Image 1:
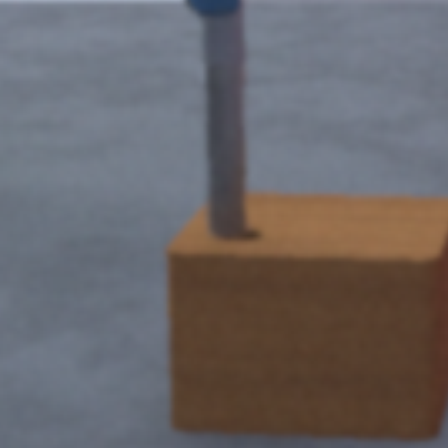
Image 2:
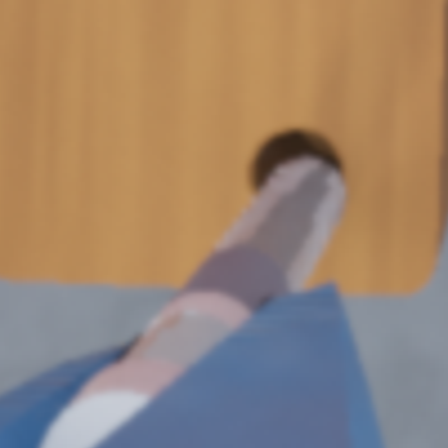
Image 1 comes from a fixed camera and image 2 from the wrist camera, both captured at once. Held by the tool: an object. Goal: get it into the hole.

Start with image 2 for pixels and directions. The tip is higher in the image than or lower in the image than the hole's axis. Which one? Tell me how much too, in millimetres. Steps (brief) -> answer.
Tip at [307, 196], hole at [296, 174]
Gap along the axis ≈ 0.2 mm
Pushed straight in, it lands at [307, 195]
Its miss has a component of 21.2 px down in the image
Scale that way ≈ 8.49 px/mm
Offset = 21.2 / 8.49 = 2.5 mm
=> Lower, 2.5 mm

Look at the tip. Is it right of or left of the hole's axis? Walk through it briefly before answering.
Tip at [307, 196], hole at [296, 174]
Gap along the axis ≈ 0.2 mm
Pushed straight in, it lands at [307, 195]
Its miss has a component of 11.3 px right
Scale that way ≈ 8.56 px/mm
Offset = 11.3 / 8.56 = 1.3 mm
=> Right
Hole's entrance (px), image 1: [239, 234]
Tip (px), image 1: [227, 234]
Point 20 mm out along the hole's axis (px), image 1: [237, 147]
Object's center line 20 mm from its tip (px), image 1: [225, 148]
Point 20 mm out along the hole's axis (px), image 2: [264, 216]
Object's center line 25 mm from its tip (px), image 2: [268, 253]
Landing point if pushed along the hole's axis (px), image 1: [227, 235]
